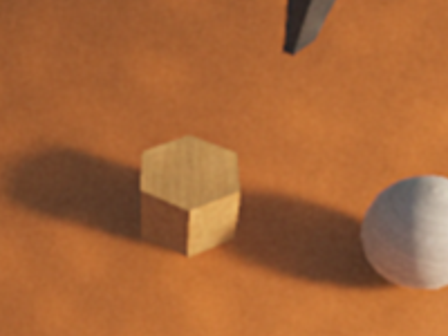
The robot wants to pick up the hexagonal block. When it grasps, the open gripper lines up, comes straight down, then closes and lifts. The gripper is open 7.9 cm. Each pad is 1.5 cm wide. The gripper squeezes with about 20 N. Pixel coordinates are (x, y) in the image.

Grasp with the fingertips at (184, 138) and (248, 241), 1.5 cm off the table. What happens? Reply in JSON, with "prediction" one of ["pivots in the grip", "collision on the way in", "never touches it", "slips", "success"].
{"prediction": "success"}
